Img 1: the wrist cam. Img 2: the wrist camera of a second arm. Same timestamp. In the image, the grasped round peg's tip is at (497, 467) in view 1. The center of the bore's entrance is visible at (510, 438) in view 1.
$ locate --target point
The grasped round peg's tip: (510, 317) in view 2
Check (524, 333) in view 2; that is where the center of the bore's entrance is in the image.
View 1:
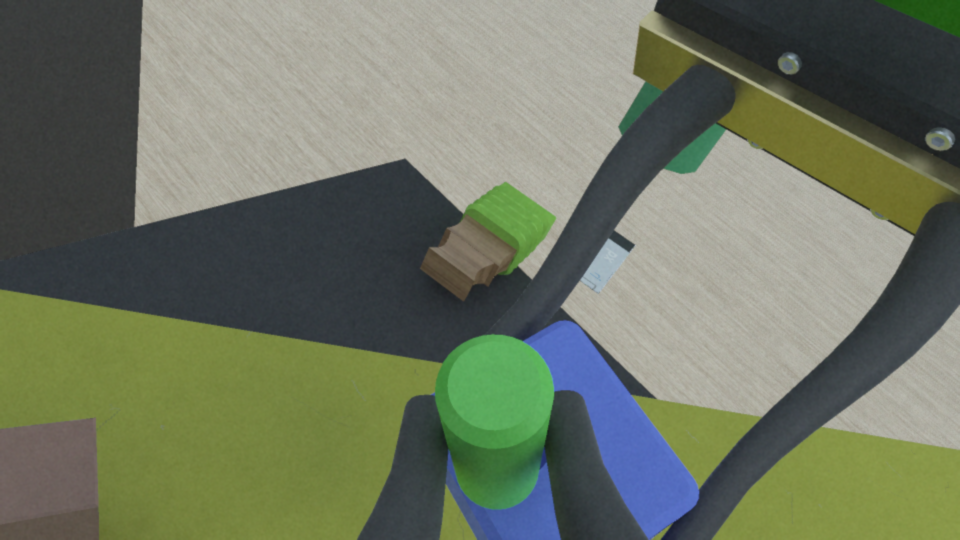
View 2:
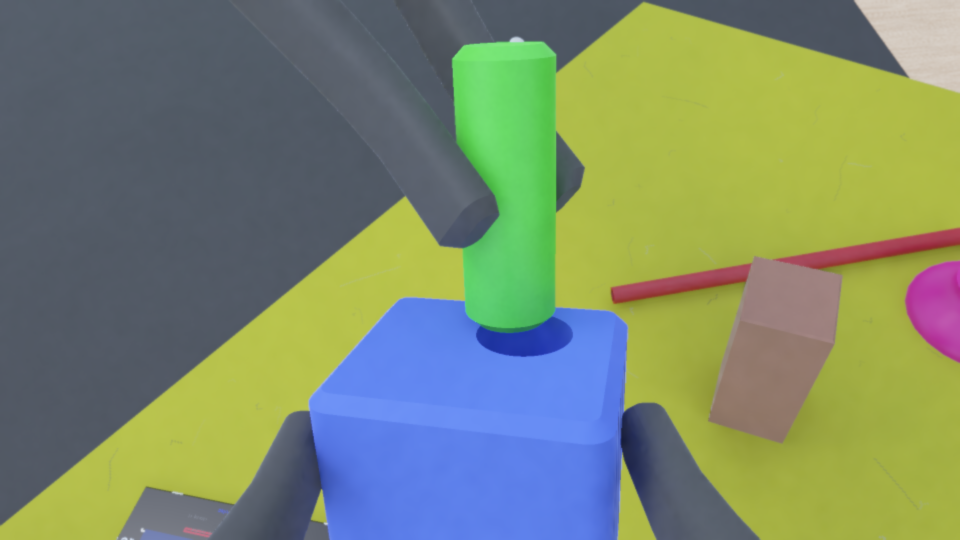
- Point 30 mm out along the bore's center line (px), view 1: (513, 377)
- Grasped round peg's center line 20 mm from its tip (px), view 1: (495, 435)
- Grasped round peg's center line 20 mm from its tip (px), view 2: (507, 195)
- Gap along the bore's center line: 0.1 mm
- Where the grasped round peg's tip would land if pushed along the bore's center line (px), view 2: (510, 318)
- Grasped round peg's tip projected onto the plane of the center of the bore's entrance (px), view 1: (497, 468)
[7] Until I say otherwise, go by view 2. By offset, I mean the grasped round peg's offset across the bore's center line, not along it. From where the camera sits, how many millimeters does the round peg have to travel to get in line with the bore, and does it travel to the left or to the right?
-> 2.1 mm, to the right
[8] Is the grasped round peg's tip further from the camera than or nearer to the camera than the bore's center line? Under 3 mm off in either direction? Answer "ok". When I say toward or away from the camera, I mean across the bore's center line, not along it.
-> Further
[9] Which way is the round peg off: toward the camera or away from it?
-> Away from the camera, 5.4 mm.
